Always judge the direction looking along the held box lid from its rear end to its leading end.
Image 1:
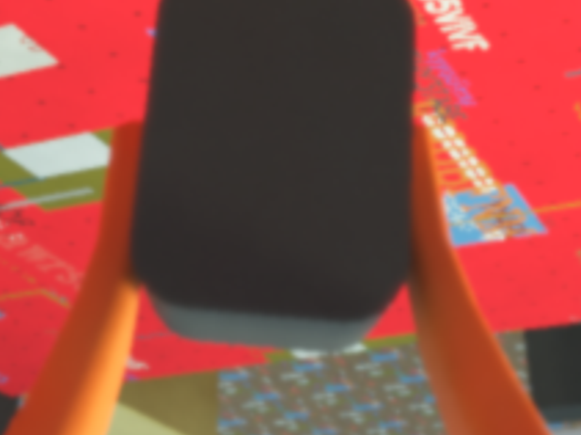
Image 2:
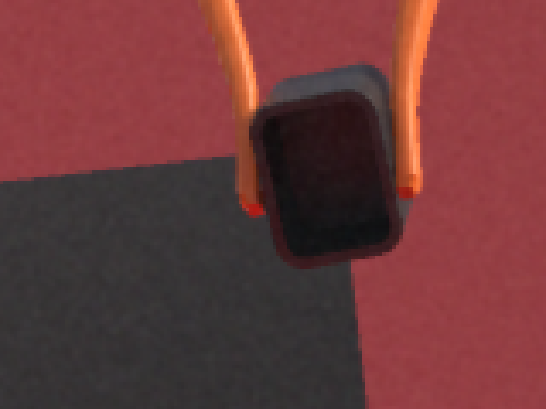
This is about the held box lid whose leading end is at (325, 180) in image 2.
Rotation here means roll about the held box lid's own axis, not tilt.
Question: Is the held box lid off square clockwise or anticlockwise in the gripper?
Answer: clockwise

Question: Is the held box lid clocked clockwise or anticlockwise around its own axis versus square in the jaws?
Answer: clockwise
